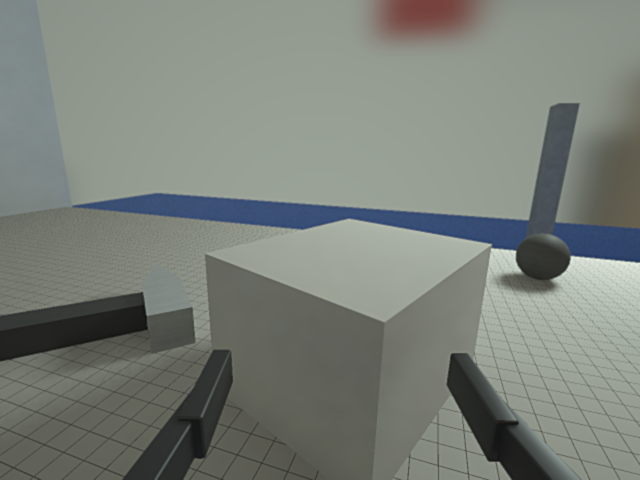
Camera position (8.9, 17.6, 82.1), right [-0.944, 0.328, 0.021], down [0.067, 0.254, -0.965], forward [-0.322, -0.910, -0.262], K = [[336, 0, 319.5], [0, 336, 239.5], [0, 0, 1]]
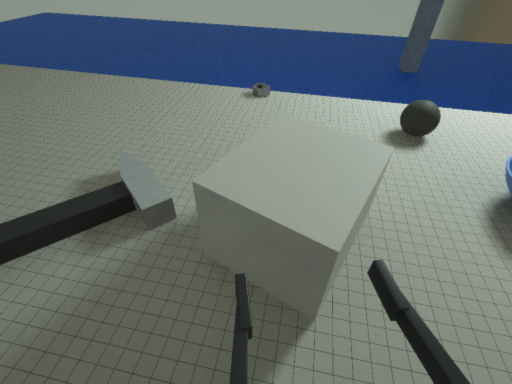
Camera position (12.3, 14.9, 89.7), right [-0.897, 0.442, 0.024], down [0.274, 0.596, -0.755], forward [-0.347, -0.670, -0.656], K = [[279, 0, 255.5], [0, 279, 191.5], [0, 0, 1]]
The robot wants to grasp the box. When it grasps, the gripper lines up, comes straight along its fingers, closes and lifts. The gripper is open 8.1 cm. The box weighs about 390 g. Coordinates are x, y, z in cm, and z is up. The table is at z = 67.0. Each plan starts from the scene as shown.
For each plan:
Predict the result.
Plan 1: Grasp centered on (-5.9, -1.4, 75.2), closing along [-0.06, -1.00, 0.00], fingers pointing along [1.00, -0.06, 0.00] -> A finger hits the box on the way in.
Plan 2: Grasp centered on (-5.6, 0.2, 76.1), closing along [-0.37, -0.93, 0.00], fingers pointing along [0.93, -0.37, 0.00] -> It slips out as the fingers close.
